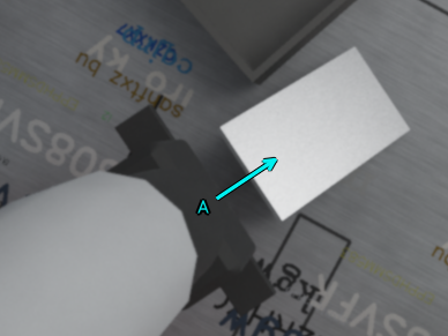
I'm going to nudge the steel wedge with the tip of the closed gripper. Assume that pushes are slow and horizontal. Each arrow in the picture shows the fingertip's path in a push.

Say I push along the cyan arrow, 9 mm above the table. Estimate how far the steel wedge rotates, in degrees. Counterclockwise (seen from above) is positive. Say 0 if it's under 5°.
0
